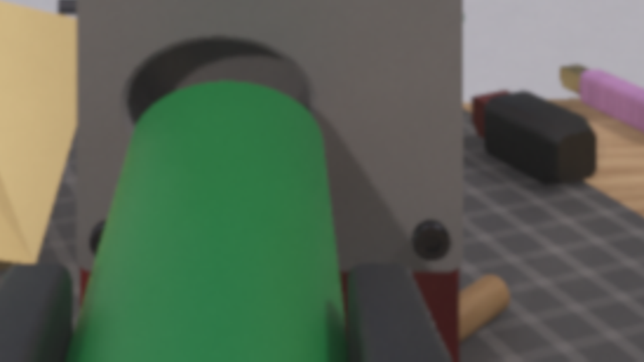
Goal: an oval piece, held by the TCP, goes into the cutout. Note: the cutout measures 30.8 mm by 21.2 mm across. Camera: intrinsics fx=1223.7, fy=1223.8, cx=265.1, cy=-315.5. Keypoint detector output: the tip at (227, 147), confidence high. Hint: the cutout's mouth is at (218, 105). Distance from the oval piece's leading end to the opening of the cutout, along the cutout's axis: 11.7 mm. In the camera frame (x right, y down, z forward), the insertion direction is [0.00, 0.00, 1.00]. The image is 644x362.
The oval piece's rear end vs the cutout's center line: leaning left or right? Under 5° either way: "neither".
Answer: neither
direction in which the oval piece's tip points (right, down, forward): [0.00, 0.00, 1.00]

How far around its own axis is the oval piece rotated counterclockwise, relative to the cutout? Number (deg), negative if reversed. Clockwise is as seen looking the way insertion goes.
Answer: 0

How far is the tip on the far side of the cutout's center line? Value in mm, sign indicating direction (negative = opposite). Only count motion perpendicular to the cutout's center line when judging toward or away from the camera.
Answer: 2.4
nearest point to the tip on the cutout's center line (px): (215, 130)
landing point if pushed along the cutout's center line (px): (229, 120)
